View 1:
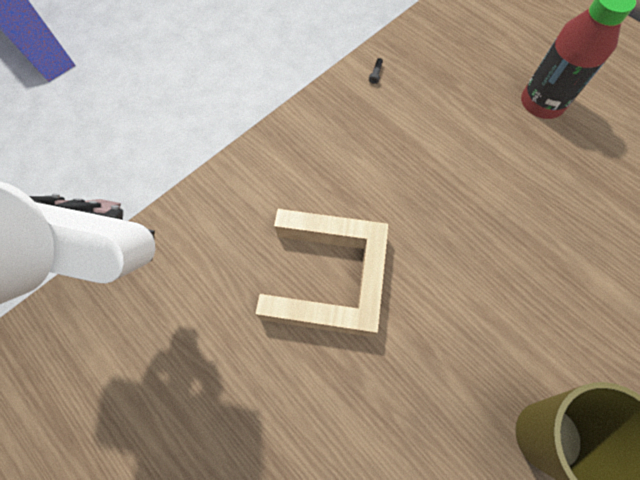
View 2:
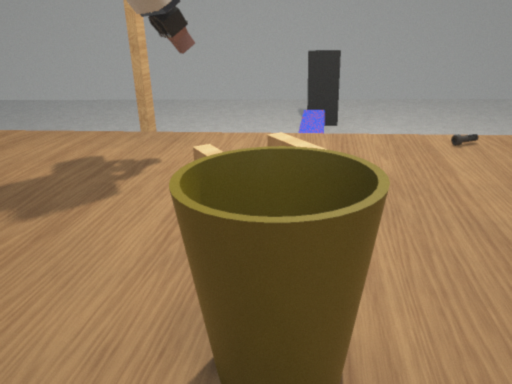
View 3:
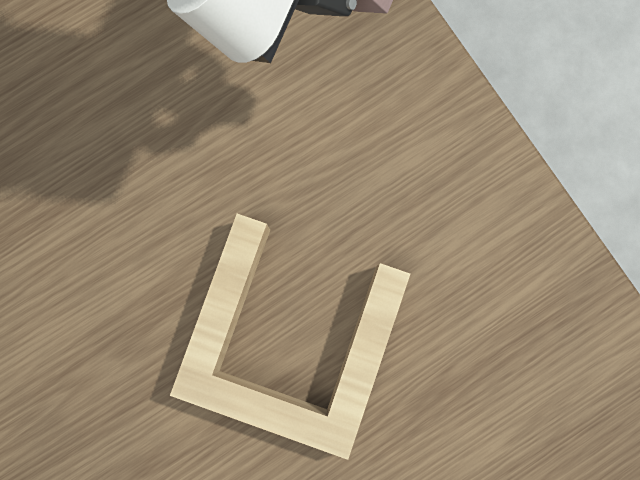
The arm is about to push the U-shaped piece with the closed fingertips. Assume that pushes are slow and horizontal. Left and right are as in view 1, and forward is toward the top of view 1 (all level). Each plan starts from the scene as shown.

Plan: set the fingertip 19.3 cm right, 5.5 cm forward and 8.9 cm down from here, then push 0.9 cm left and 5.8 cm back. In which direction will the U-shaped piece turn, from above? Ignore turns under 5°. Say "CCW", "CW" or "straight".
CW

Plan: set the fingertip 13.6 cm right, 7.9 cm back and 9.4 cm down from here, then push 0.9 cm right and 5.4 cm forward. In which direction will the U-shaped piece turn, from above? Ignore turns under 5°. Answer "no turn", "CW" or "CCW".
CW

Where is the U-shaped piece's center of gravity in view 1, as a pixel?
(335, 273)
